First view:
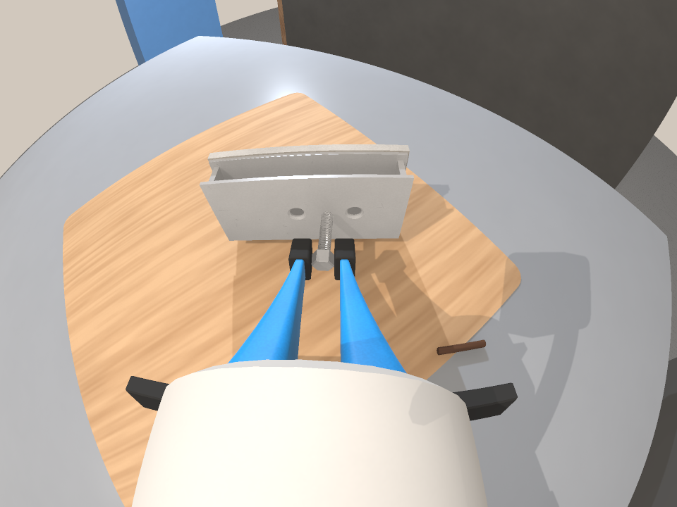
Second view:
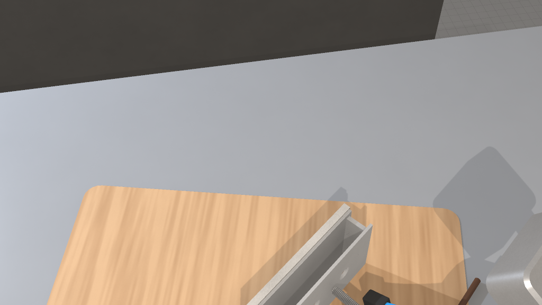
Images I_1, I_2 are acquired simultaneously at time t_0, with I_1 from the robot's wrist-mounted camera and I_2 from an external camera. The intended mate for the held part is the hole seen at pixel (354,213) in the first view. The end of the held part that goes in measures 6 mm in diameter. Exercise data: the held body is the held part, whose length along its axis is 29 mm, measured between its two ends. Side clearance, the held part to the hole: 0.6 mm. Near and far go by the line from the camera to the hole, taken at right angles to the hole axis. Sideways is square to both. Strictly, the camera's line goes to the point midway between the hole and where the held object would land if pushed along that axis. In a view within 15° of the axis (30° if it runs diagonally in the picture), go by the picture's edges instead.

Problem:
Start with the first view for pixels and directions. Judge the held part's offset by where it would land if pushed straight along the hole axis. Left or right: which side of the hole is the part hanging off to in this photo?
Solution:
left
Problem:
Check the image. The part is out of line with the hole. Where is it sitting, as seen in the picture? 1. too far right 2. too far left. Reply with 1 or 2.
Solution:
2
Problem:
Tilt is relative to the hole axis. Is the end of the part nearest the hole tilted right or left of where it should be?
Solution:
right
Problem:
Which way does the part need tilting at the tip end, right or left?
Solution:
Left
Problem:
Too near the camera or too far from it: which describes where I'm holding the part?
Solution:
Too near the camera.
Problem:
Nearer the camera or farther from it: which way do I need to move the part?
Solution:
Farther from it.
